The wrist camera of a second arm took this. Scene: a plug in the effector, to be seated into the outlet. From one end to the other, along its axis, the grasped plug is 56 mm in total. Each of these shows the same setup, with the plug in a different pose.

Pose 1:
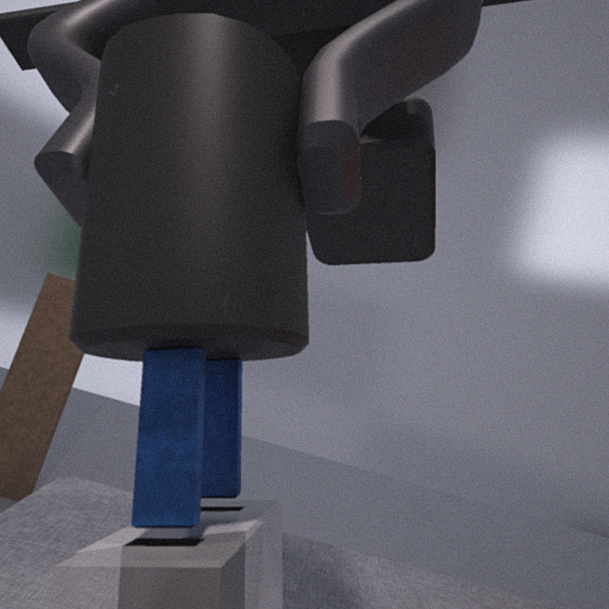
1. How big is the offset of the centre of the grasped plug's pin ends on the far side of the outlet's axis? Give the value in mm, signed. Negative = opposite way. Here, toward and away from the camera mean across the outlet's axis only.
0.0
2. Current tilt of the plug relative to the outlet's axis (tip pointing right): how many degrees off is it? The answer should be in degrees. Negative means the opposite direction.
0
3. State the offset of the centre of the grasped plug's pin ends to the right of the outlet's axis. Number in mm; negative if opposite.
0.0
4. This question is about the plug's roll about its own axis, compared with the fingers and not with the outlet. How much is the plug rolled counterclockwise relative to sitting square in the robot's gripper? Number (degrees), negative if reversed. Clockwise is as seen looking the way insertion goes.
0

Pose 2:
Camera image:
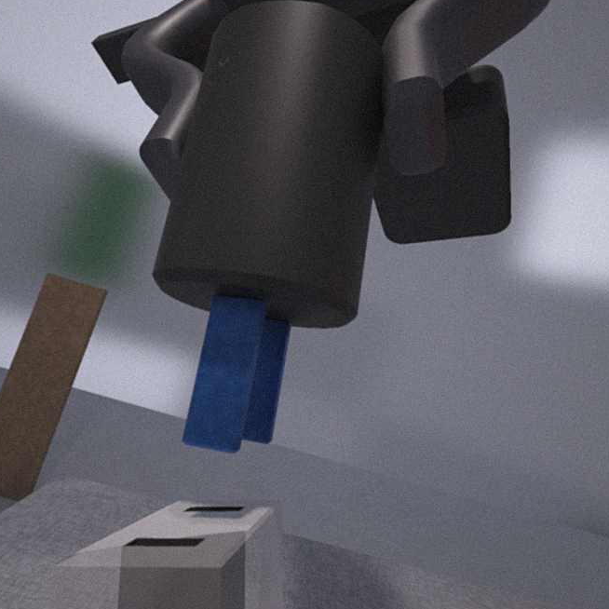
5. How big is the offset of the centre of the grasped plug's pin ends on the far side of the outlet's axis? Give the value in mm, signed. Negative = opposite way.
3.2
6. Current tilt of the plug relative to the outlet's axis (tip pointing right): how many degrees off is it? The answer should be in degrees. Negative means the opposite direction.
-10
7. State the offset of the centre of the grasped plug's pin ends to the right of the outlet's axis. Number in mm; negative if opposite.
4.1
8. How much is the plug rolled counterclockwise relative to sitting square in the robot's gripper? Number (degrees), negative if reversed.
7

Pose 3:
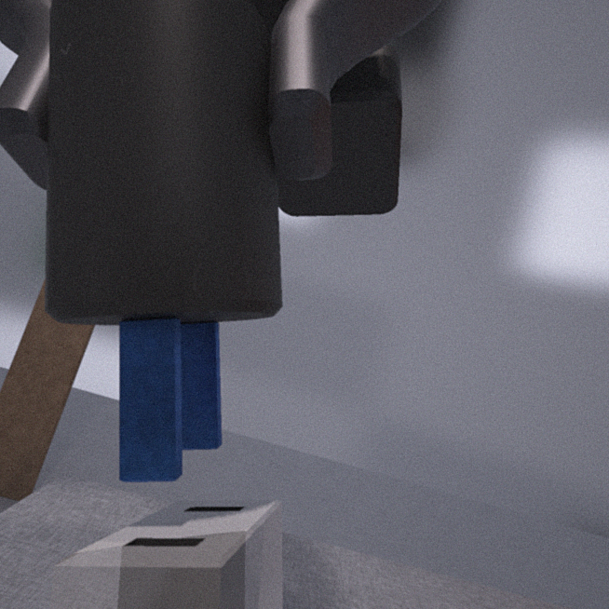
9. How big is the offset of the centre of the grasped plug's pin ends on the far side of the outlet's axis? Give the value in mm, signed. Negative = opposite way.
4.1
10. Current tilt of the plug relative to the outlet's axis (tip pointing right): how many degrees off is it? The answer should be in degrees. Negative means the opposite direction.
3
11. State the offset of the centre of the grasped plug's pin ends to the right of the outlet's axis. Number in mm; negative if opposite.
-2.0
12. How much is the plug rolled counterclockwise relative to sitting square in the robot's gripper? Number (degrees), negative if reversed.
-4

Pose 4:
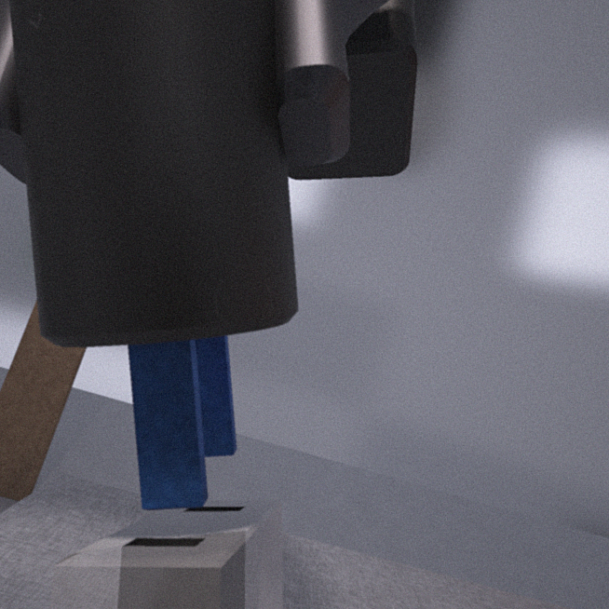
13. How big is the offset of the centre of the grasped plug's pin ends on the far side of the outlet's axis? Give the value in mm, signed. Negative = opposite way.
1.8
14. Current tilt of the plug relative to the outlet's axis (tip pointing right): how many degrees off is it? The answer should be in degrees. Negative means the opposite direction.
7
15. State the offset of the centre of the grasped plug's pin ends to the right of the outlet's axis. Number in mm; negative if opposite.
0.2
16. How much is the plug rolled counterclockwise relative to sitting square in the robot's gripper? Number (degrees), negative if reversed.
0
